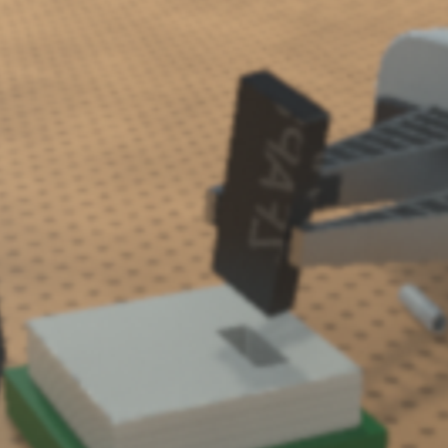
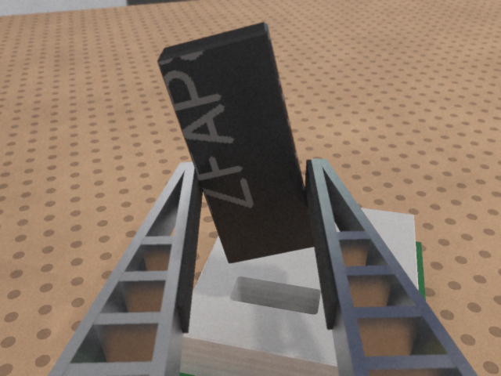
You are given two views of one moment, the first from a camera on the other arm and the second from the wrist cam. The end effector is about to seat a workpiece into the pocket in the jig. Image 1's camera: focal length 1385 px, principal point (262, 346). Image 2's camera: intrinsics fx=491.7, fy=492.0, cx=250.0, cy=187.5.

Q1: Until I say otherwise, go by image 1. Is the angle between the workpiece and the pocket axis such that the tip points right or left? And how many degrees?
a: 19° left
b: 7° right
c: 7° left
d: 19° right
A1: c

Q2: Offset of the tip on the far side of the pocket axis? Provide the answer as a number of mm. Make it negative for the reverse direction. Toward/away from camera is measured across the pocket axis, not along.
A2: -1.8

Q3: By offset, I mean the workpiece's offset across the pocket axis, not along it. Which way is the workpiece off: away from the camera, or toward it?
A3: toward

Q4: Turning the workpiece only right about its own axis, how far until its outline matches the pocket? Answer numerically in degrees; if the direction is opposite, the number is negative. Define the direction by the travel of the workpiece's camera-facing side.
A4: -14

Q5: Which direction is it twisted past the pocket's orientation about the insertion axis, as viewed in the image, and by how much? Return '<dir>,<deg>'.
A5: counterclockwise,14

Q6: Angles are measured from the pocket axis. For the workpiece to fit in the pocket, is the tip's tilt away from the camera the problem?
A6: Yes

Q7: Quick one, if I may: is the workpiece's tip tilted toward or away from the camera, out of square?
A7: Away
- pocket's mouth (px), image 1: (252, 345)
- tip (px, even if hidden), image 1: (251, 291)
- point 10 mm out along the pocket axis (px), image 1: (253, 304)
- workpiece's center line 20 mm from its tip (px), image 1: (264, 213)
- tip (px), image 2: (272, 246)
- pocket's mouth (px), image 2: (275, 294)
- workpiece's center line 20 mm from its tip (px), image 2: (250, 172)
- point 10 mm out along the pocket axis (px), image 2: (276, 264)
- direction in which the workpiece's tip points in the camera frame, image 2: [0.24, 0.83, 0.50]
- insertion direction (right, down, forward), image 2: [0.01, 0.83, 0.56]
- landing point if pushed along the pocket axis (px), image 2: (271, 290)
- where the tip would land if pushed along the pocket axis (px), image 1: (249, 349)

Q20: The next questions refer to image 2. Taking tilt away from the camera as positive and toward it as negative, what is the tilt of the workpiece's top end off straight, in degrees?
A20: +2°
